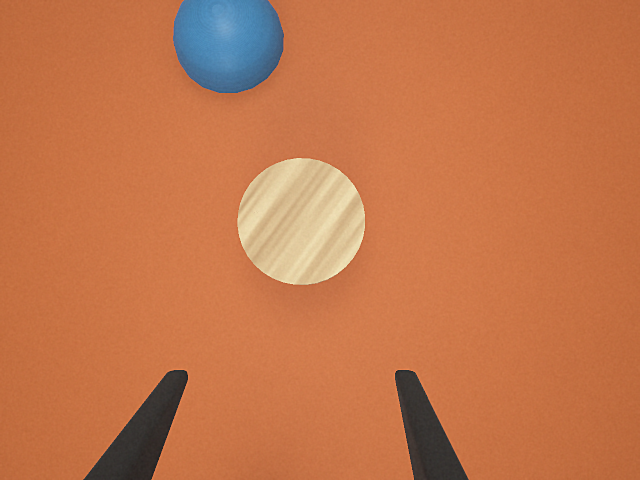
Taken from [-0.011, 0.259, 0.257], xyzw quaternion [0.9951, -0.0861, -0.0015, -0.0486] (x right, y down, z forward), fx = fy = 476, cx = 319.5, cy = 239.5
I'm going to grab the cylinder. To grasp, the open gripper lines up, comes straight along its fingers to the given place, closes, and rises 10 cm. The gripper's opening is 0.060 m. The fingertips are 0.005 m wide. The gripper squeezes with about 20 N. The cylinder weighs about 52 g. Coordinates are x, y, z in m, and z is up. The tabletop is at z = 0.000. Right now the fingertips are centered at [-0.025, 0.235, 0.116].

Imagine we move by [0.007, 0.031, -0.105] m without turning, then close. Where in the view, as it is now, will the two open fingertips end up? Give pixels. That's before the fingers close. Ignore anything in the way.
[251, 275] and [367, 274]

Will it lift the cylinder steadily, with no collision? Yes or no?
No

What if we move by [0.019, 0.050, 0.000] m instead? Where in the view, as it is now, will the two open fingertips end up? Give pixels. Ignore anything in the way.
[225, 197] and [425, 196]

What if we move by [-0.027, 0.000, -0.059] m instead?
[164, 360] and [309, 360]
